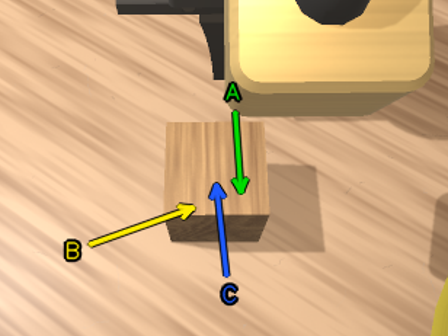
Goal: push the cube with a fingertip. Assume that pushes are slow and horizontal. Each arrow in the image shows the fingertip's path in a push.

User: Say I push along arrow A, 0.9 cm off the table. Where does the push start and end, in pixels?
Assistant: From [235, 112] to [241, 191]

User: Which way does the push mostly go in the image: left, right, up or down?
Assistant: down

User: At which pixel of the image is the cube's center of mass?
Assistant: [215, 185]

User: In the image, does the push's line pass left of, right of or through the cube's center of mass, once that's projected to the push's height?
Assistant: Right of it

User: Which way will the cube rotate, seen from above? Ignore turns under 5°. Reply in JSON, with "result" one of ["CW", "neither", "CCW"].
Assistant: {"result": "CW"}
